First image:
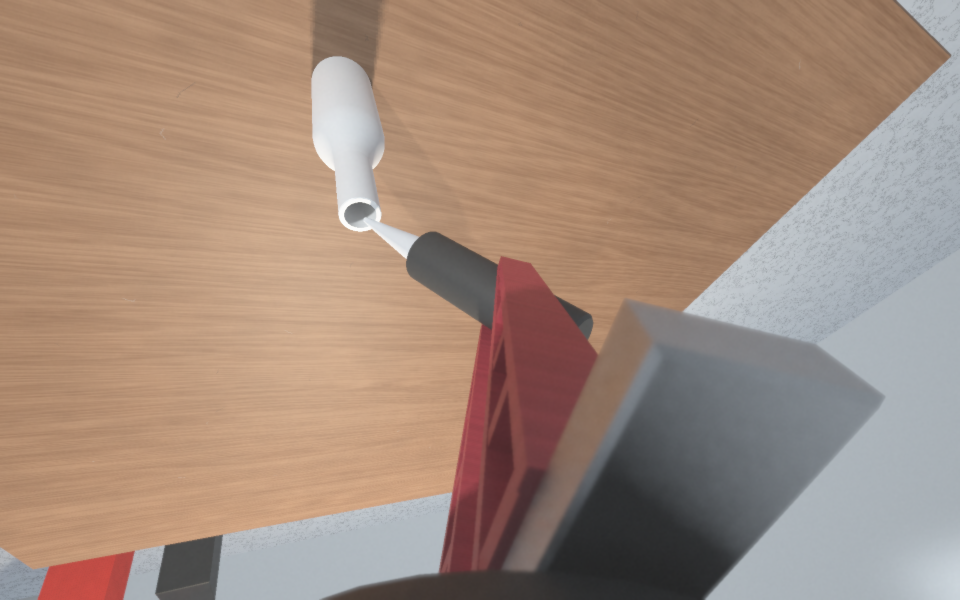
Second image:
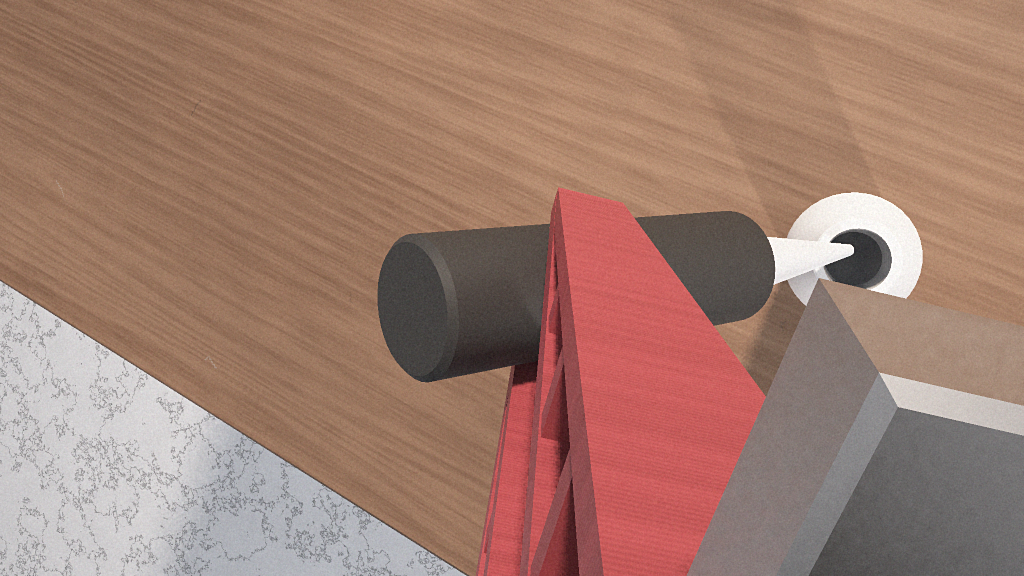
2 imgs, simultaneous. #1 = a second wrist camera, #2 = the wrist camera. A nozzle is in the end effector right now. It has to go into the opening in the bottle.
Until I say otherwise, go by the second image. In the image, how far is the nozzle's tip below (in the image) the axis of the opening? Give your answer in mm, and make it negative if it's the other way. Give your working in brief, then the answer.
Tip at (848, 250), opening at (856, 260)
Gap along the axis ≈ 0.8 mm
Pushed straight in, it lands at (848, 250)
Its miss has a component of 10.3 px up in the image
Scale that way ≈ 4.8 px/mm
Offset = 10.3 / 4.8 = 2.1 mm
Final answer: -2.1

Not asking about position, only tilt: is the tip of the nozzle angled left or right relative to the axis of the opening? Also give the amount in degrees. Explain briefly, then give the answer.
Tip at (848, 250)
50 mm back along its center line: (689, 271)
If it were straight, that would be at (854, 250)
The difference has a component of 167.6 px left
At about 6.39 px/mm, that's 167.6 / 6.39 = 26.2 mm
Its tail end leans asin(26.2 / 50) = 32° that way, so its tip points right
Final answer: Right, 32°

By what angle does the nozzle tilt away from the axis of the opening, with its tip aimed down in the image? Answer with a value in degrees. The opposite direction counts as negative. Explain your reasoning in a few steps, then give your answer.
Tip at (848, 250)
50 mm back along its center line: (689, 271)
If it were straight, that would be at (854, 250)
The difference has a component of 22.7 px down in the image
At about 6.14 px/mm, that's 22.7 / 6.14 = 3.7 mm
Its tail end leans asin(3.7 / 50) = 4° that way, so its tip points up in the image
Final answer: -4
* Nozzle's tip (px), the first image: (365, 219)
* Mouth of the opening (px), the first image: (360, 215)
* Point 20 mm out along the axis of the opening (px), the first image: (364, 245)
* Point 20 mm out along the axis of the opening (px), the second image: (859, 261)
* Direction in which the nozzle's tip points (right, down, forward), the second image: [0.79, -0.10, 0.61]
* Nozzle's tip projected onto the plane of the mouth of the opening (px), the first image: (365, 218)
